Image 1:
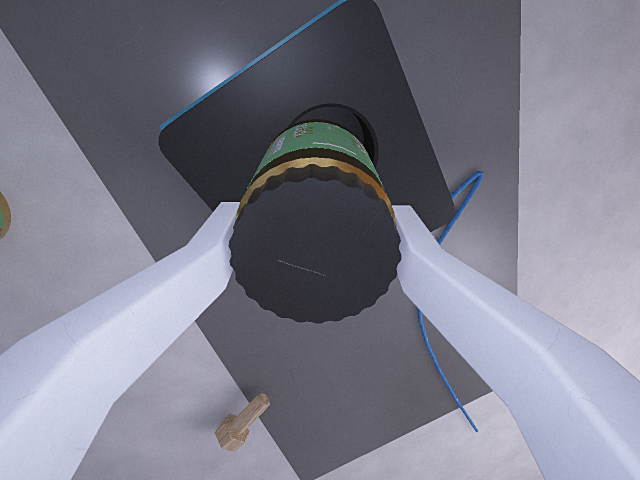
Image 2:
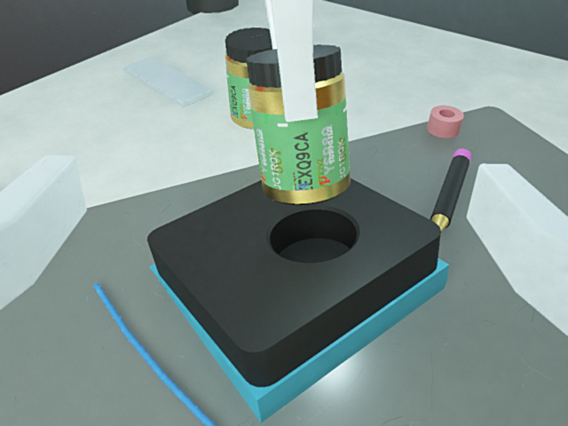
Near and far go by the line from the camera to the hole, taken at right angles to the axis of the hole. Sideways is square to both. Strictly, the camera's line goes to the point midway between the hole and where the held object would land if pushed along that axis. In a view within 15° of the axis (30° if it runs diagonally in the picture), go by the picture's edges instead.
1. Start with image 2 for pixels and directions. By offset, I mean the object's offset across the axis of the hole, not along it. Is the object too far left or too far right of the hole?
left
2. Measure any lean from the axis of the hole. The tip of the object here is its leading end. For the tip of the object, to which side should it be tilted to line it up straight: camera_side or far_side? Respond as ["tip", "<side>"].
["tip", "far_side"]
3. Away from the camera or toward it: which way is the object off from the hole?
away
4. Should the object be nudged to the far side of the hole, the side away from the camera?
No
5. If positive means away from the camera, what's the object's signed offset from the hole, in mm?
+10.8 mm
